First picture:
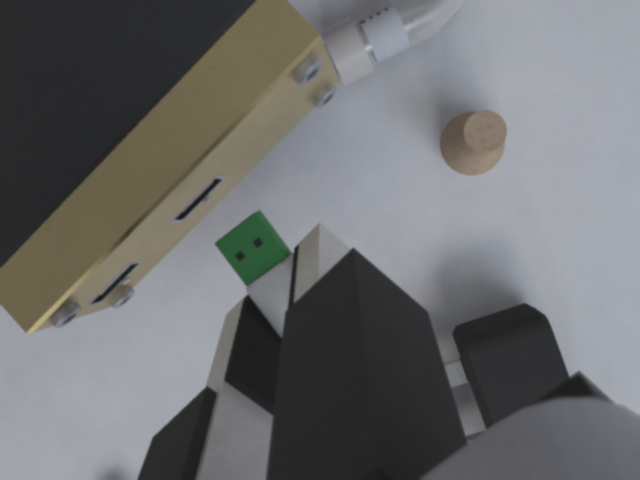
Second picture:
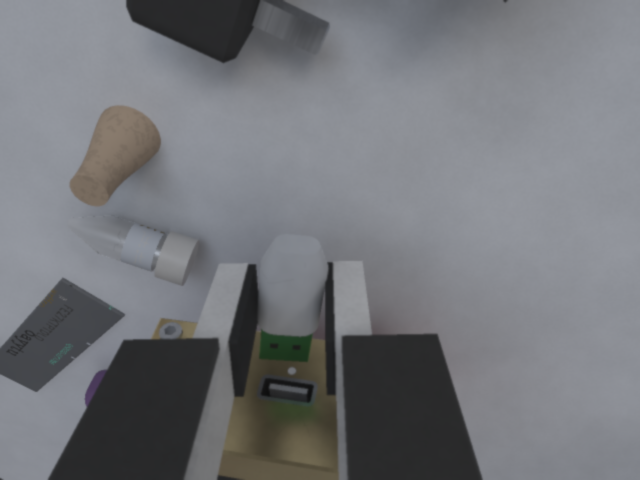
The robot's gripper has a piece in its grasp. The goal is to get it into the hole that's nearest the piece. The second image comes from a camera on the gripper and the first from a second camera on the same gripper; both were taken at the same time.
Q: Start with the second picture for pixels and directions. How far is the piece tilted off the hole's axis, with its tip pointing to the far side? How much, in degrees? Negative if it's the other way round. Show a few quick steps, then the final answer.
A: If it were straight, the piece would be seen about 35° from end-on
It's seen about 38° from end-on
Its tail end leans 38 - 35 = 3° to the far side, so its tip points to the near side
Answer: -3
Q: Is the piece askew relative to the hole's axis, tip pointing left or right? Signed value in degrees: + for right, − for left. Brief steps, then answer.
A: Tip at (283, 353)
30 mm back along its center line: (294, 266)
If it were straight, that would be at (273, 271)
The difference has a component of 21.2 px right
At about 4.77 px/mm, that's 21.2 / 4.77 = 4.4 mm
Its tail end leans asin(4.4 / 30) = 8° that way, so its tip points left
Answer: -8
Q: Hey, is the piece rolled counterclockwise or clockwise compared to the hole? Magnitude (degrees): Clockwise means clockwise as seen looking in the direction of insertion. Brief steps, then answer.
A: Across its tip, its midline runs from (259, 352) to (308, 355)
Matched to the hole, that would run from (260, 348) to (307, 359)
So it's rolled about 11° counterclockwise
Answer: counterclockwise, 11 deg
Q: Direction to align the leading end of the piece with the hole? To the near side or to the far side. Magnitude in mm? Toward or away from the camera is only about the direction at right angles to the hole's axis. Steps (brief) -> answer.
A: The second picture: tip at (283, 353), hole at (287, 390)
The first picture: tip at (237, 226), hole at (198, 199)
Let g be the gap along the axis, d the offset away from the second picture's camera, and s the offset to the right in the second picture
s ≈ 0.3 mm
In the second picture it looks 8.7 mm out along the axis: 0.52 g + 0.85 d = 8.7
In the first picture it looks 9.9 mm out along the axis: 0.97 g + 0.2 d + 0.13 s = 9.9
Solving: g = 9.2 mm, d = 4.6 mm
Answer: near side, 4.6 mm
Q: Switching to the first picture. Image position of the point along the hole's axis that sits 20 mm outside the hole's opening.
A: (261, 267)
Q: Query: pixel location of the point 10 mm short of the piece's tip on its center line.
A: (264, 262)
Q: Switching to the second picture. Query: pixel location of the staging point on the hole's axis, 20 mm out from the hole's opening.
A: (281, 343)
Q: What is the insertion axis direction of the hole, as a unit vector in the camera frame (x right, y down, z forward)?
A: [0.03, 0.71, 0.70]
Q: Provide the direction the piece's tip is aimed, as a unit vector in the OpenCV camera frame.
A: [-0.11, 0.74, 0.66]
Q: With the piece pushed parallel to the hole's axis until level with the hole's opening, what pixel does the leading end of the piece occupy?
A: (286, 374)
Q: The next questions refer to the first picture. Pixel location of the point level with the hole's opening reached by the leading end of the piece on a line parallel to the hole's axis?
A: (208, 196)
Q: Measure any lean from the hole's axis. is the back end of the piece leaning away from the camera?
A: yes
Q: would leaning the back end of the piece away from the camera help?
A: no
